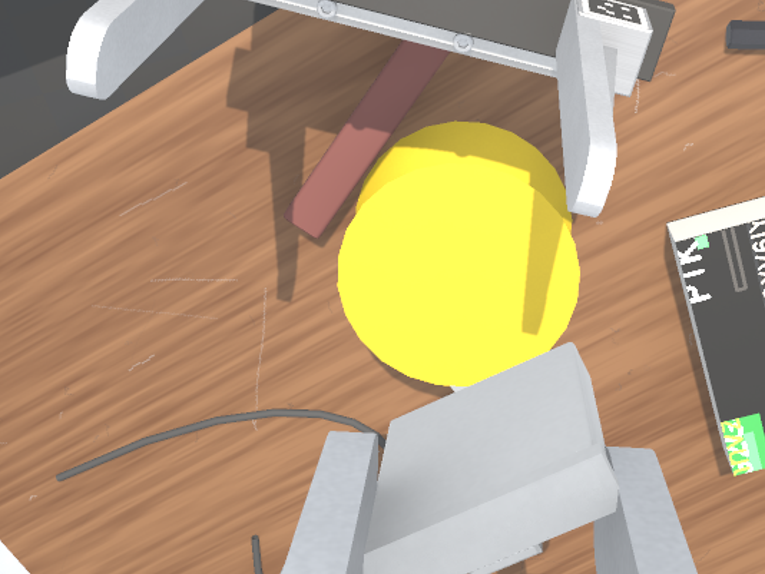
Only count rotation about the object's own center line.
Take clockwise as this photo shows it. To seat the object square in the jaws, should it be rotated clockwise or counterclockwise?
Clockwise
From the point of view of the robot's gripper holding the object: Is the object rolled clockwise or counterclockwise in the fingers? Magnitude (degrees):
30° counterclockwise
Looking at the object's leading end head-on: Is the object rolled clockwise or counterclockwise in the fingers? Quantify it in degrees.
30° clockwise
